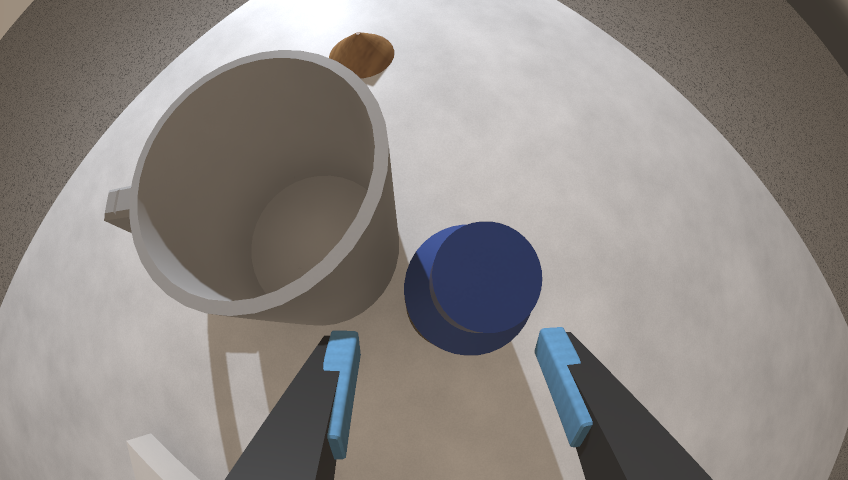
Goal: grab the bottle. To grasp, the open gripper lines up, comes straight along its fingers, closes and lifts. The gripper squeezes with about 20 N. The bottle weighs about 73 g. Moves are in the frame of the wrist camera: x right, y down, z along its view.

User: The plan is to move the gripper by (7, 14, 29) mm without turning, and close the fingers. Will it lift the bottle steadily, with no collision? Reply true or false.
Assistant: false

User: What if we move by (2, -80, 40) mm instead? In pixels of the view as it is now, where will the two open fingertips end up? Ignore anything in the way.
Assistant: (387, 94) and (506, 99)

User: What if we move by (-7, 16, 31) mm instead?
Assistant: (357, 362) and (487, 361)

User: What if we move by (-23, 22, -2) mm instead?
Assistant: (278, 415) and (445, 422)

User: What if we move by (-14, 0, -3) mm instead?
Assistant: (304, 343) and (487, 345)
